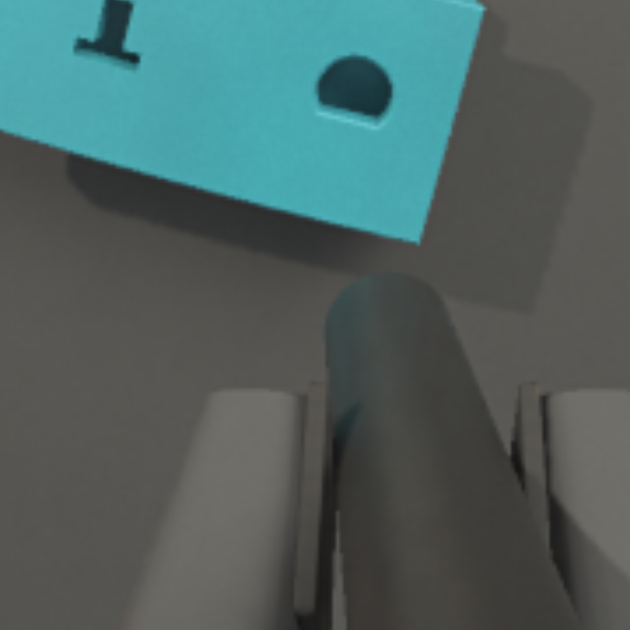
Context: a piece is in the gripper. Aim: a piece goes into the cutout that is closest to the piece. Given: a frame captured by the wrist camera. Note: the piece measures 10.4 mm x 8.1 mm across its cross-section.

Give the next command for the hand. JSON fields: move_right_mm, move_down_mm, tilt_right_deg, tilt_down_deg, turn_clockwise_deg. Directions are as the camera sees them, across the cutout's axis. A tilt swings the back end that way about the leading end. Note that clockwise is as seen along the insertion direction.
{"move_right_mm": -3.2, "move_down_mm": -1.3, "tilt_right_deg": -3, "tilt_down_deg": 4, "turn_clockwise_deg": 15}
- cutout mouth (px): [354, 96]
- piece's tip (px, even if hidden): [387, 329]
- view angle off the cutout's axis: 12°

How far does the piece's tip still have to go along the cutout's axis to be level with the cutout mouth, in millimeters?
Can't tell exactly from nearly end-on: about 84 to 103 mm. A side view would settle it.
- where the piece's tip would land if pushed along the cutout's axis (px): [375, 104]
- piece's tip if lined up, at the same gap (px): [348, 315]
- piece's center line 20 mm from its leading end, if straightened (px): [394, 444]
